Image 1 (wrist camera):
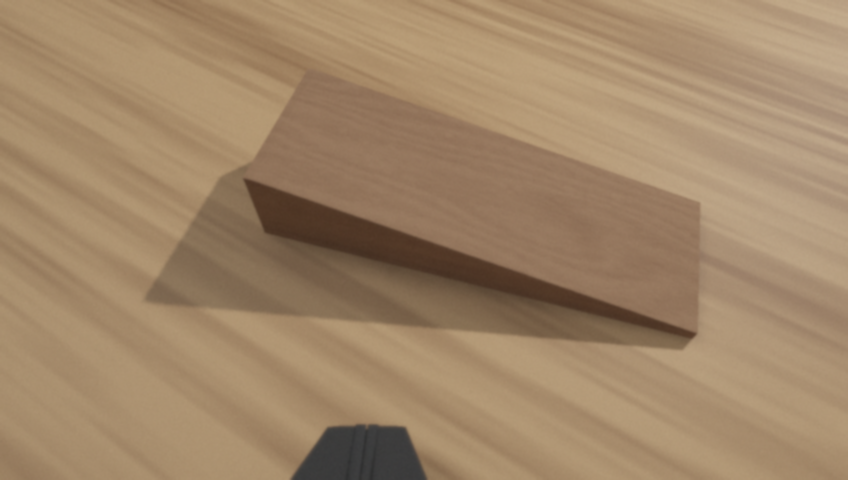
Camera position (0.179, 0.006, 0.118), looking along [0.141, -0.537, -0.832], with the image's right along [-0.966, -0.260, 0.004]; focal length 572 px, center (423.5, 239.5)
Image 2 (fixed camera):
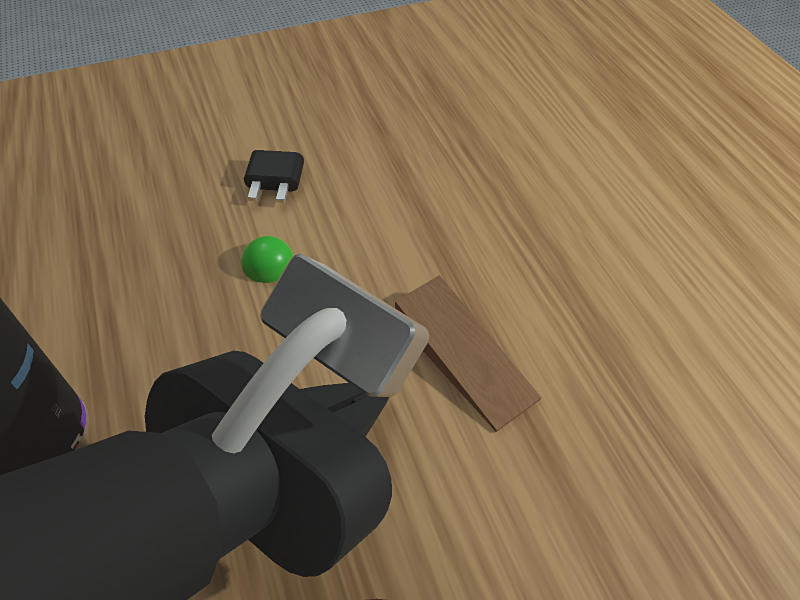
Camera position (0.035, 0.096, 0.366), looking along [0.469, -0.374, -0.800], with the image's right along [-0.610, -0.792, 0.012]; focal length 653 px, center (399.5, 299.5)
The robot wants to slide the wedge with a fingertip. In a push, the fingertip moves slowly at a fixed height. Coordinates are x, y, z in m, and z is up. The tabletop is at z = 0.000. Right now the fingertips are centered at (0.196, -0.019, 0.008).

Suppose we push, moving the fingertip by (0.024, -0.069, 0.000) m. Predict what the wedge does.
It slides, and turns clockwise by about 30° (seen from above).
